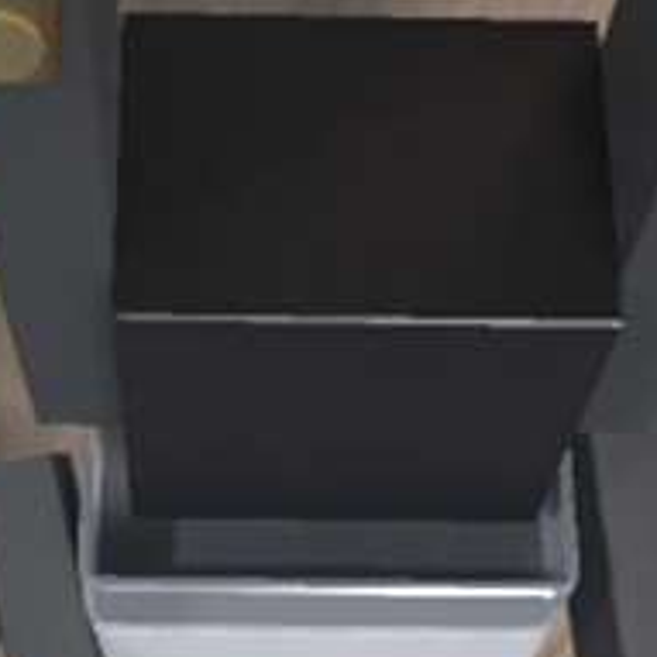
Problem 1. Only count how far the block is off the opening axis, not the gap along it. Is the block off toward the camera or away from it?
away
